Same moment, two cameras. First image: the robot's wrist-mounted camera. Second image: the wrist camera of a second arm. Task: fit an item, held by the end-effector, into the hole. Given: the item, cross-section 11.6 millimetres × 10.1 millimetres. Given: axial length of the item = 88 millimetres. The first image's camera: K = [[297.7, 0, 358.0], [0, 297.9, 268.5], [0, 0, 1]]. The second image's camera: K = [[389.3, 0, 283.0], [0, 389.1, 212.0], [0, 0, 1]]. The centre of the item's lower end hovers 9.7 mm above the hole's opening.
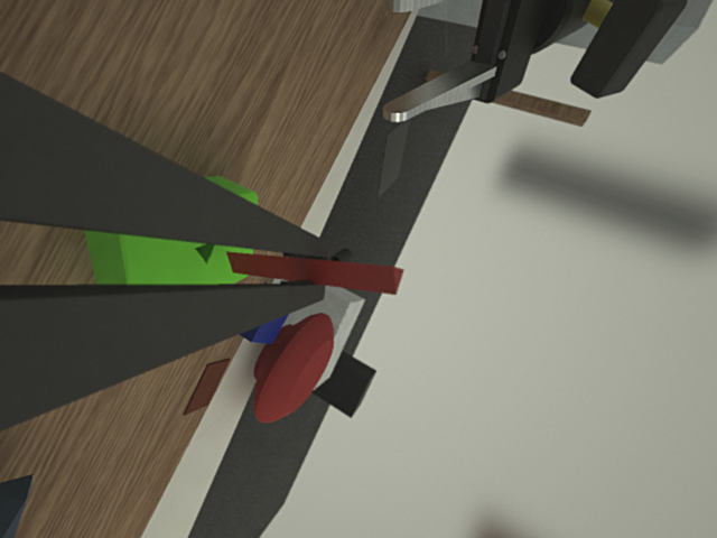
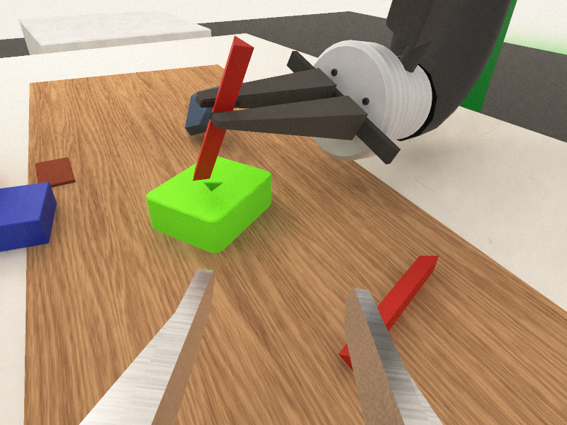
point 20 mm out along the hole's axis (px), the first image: (238, 268)
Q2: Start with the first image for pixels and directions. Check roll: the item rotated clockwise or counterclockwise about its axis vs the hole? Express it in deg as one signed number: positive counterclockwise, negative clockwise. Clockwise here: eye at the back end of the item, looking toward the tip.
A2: -26
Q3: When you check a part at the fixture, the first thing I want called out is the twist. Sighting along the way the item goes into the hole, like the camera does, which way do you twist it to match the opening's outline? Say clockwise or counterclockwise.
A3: counterclockwise
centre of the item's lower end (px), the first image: (234, 259)
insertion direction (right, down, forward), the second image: [-0.03, 0.82, 0.57]
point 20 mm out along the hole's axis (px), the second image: (210, 157)
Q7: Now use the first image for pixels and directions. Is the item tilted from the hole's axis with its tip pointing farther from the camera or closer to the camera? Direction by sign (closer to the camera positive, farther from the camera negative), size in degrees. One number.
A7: -16
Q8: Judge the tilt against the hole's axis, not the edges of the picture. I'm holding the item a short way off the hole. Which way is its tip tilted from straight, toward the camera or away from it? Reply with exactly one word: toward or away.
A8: away
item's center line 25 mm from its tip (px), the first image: (271, 263)
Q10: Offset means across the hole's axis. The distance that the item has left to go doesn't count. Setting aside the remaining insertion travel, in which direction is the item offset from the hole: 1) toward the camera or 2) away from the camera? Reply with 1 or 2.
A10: 2
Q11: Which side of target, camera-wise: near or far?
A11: Far.
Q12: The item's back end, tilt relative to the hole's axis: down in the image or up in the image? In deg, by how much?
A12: 15° up
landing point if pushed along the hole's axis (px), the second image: (200, 189)
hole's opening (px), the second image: (212, 185)
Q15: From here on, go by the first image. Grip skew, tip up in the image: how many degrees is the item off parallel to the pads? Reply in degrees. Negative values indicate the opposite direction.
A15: 0
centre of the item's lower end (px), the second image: (199, 176)
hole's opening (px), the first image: (207, 251)
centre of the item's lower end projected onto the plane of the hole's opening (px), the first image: (220, 252)
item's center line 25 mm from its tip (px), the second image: (209, 144)
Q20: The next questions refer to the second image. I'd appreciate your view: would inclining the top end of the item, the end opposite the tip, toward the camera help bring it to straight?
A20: No
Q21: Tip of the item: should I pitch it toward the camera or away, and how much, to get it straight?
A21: Toward, 13°
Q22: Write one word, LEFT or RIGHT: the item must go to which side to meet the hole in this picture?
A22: RIGHT
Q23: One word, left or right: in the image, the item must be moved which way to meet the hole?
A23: right
